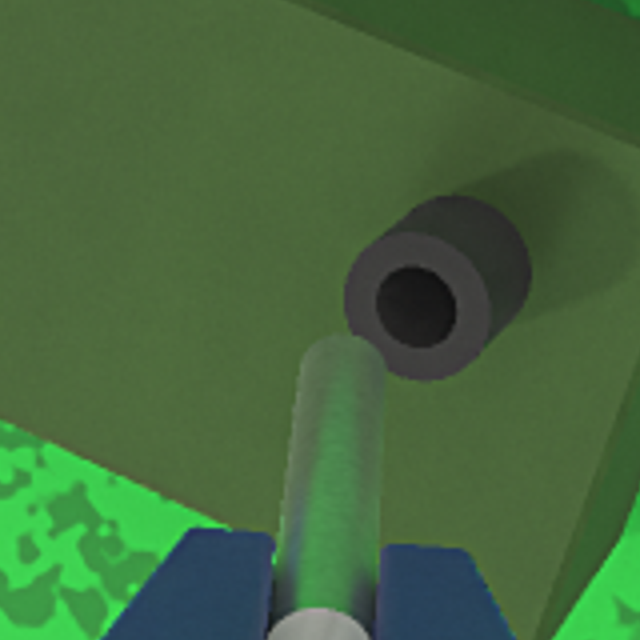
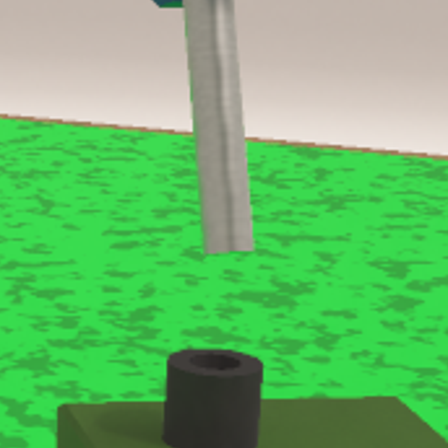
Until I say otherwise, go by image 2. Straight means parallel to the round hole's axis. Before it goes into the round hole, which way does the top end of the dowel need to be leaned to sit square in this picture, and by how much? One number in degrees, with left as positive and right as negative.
-8°
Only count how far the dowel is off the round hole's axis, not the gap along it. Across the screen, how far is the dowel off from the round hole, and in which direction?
1 mm to the right
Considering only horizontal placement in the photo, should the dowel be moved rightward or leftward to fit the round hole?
It should be moved leftward.
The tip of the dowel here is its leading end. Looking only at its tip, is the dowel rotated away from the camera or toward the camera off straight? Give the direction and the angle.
Toward the camera, 17°
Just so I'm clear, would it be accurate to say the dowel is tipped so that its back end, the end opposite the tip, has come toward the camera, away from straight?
No
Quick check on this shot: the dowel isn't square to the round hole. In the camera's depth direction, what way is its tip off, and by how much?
Toward the camera, 17°
